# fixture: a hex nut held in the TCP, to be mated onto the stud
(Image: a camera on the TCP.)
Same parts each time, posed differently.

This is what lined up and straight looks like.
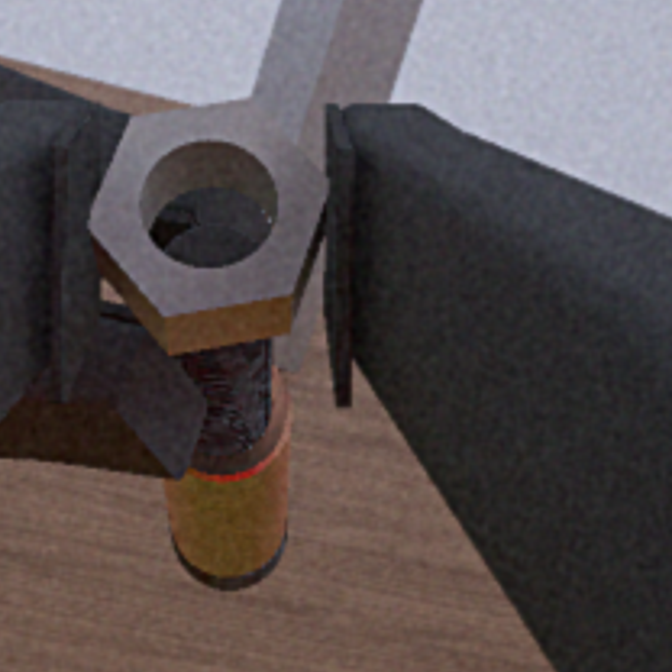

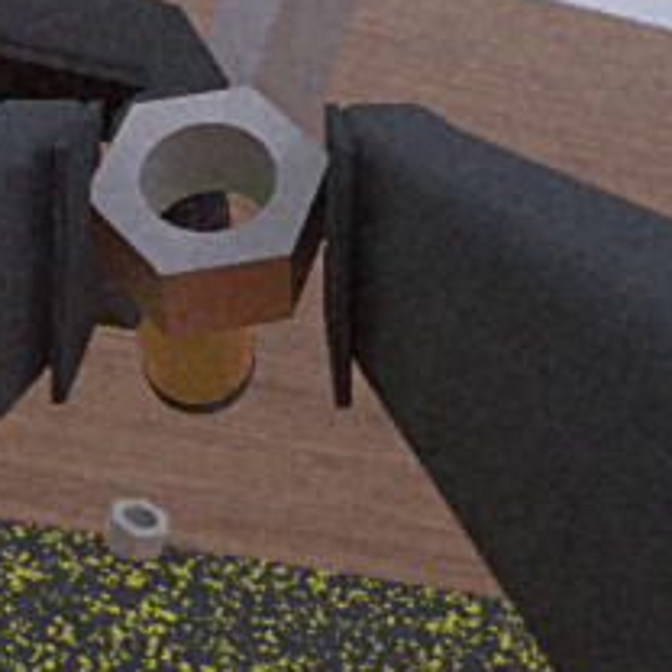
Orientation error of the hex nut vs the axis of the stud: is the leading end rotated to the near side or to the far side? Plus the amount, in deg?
near side, 20.1 degrees
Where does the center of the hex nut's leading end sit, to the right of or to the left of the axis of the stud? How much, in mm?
right, 3.3 mm
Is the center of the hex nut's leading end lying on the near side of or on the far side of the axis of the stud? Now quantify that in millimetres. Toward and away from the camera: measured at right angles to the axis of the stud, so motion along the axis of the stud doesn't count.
near side, 12.1 mm

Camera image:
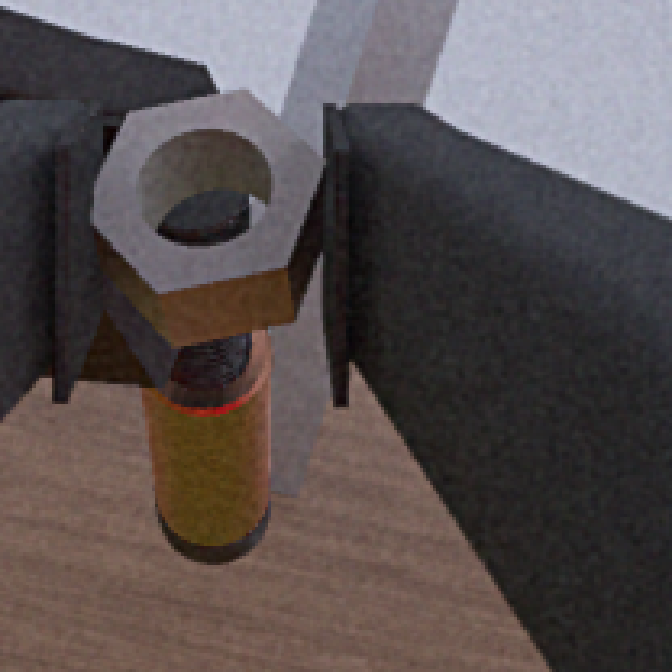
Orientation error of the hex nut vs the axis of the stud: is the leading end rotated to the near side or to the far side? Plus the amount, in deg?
near side, 4.4 degrees
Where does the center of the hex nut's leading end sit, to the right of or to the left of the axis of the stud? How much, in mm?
right, 2.0 mm
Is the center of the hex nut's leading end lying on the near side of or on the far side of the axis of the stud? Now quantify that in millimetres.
near side, 12.2 mm

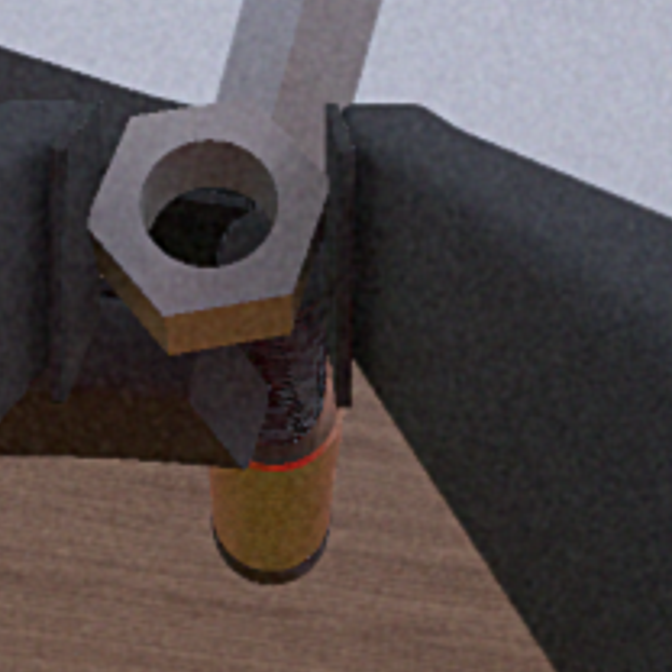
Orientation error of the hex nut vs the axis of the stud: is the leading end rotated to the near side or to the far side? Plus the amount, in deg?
0.0 degrees
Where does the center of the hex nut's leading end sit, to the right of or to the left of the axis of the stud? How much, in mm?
left, 6.1 mm
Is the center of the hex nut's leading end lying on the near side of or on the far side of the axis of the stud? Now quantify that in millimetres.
near side, 0.4 mm

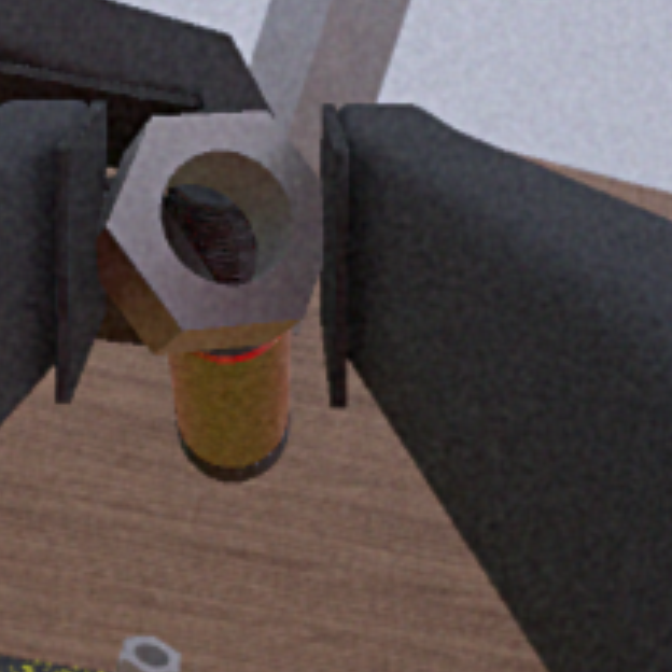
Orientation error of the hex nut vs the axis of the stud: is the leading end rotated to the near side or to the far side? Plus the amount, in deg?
far side, 6.3 degrees
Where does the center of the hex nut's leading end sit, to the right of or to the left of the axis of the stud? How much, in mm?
left, 3.0 mm
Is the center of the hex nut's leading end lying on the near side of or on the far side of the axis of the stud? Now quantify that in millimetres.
near side, 13.6 mm
